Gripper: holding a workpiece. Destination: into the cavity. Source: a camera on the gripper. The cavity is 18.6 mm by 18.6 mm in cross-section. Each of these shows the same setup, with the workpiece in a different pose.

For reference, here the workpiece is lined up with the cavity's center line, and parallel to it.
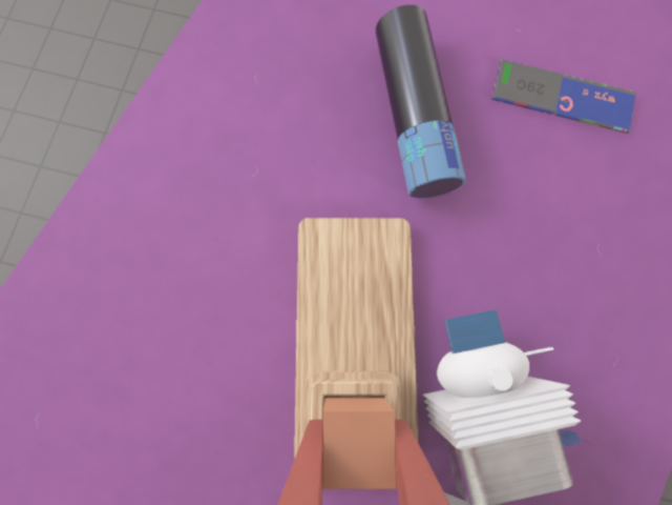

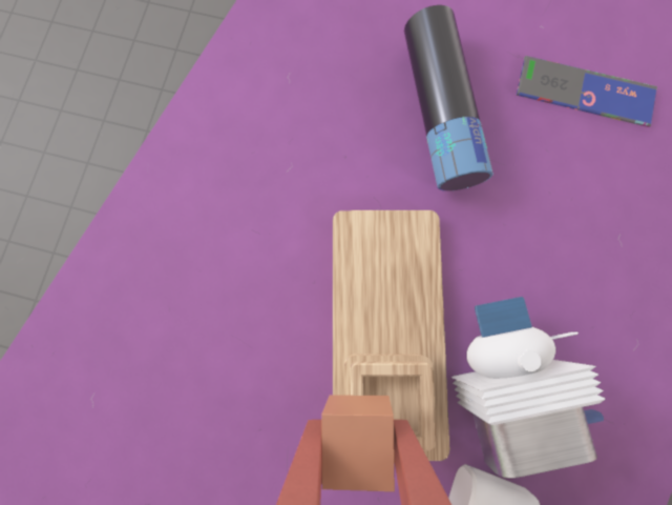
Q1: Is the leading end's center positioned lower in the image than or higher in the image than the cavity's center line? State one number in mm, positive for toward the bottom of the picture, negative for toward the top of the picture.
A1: +3.8
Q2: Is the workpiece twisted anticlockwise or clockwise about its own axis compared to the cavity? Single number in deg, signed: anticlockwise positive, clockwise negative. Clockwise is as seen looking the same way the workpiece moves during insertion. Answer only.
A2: 0
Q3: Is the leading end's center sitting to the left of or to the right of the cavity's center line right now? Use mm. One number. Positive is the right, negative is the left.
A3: -11.0
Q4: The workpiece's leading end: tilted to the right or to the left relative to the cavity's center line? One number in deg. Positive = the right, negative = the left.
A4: +3
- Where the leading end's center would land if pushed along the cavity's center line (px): (358, 418)
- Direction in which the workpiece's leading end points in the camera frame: [0.08, 0.12, 0.99]
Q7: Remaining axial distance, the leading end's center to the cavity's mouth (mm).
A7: Unclear from nearly end-on: about 0 to 13 mm. A look from the side would settle it.

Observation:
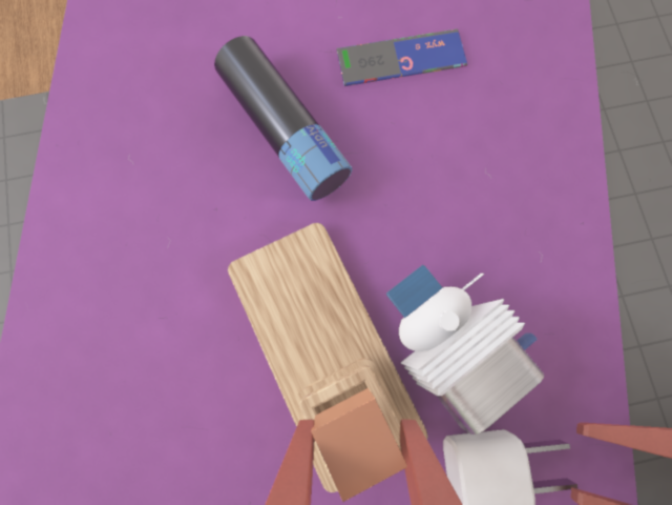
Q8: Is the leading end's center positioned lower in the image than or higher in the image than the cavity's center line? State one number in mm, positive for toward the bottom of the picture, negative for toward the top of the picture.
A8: +0.1
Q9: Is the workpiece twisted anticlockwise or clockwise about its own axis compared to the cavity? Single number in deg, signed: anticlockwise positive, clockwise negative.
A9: 0
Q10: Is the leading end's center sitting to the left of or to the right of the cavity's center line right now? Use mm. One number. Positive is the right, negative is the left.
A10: +0.4
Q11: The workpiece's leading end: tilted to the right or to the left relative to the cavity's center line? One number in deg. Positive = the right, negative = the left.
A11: 0
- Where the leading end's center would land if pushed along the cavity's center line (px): (353, 422)
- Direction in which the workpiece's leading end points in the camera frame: [0.00, 0.21, 0.98]
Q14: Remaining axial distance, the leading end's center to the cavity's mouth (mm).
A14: Unclear from nearly end-on: about 0 to 15 mm. A look from the side would settle it.

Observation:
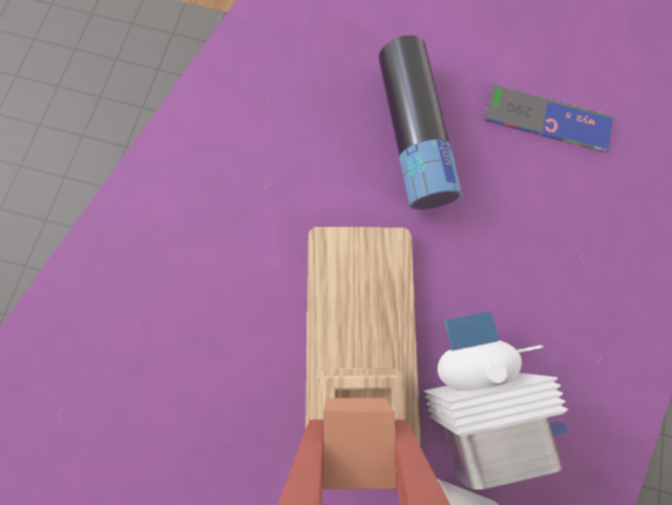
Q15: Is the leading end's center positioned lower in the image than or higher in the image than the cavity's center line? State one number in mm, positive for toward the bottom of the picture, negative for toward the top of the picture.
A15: +1.0
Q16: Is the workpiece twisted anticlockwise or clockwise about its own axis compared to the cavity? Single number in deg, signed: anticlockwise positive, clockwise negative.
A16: 0
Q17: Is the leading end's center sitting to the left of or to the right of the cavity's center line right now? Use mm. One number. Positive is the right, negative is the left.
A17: -3.7
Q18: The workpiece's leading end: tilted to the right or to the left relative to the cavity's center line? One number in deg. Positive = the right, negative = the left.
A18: +1
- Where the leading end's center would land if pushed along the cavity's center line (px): (352, 422)
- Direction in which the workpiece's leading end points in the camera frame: [0.00, 0.20, 0.98]
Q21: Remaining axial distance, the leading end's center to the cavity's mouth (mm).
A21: Unclear from nearly end-on: about 0 to 15 mm. A look from the side would settle it.

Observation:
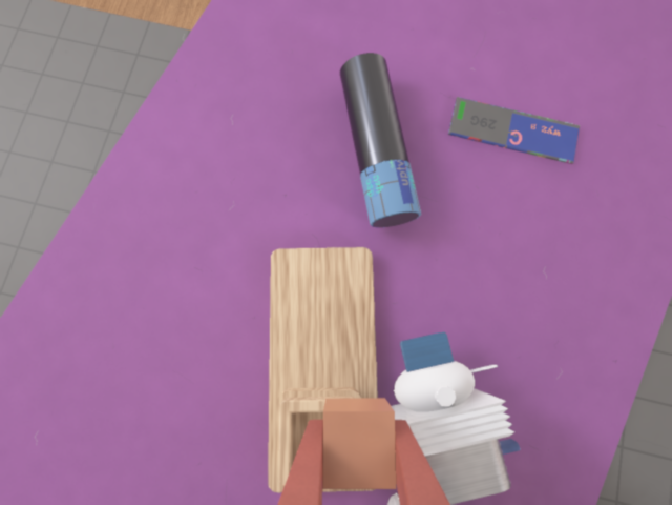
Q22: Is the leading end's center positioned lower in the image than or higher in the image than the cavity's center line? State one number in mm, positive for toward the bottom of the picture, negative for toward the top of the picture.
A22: -7.9
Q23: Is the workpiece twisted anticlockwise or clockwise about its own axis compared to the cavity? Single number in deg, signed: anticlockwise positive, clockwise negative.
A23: -1
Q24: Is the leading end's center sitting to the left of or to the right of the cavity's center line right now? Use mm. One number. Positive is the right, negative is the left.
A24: +11.6
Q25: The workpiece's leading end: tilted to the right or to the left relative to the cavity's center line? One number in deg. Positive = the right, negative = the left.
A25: 0
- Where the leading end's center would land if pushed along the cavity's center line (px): (352, 417)
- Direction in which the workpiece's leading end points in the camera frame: [0.00, 0.19, 0.98]
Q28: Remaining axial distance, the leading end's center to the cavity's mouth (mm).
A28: Unclear from nearly end-on: about 6 to 22 mm. A look from the side would settle it.

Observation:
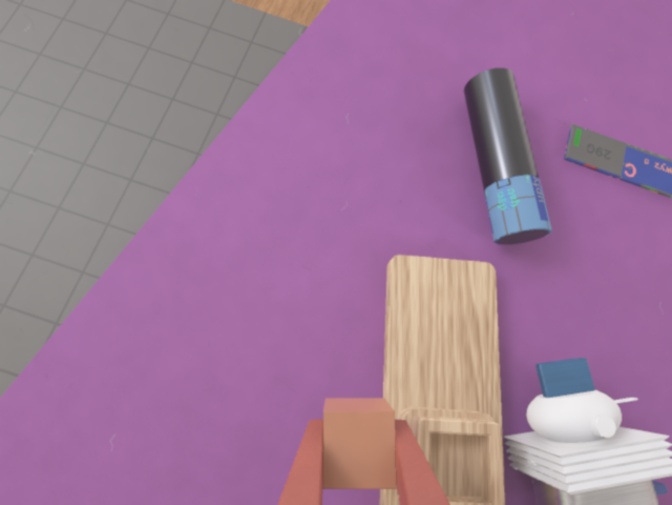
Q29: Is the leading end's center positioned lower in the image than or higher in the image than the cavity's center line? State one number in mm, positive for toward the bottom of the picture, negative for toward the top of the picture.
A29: -11.5
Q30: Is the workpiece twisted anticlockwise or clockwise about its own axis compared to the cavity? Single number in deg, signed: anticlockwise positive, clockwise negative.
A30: +4
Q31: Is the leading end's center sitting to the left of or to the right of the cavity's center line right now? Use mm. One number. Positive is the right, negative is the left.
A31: -32.3
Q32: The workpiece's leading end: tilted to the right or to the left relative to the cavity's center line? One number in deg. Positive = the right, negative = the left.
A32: +5
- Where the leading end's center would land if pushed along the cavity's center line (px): (354, 428)
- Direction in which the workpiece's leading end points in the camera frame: [0.00, 0.20, 0.98]
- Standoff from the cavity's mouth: 3.0 mm

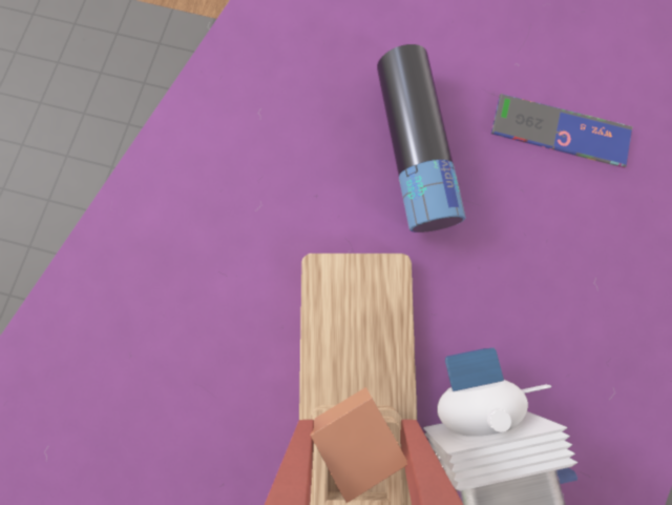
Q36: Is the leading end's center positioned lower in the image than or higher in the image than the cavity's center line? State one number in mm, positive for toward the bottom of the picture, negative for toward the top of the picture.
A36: -12.3
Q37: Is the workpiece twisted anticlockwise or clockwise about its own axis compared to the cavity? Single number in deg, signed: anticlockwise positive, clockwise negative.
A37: +30
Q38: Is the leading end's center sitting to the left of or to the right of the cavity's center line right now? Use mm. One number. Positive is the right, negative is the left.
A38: -0.9
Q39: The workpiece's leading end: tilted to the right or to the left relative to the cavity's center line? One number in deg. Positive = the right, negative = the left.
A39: 0
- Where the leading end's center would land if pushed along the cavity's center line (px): (354, 424)
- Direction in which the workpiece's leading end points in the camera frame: [0.00, 0.20, 0.98]
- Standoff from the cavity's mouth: 7.0 mm
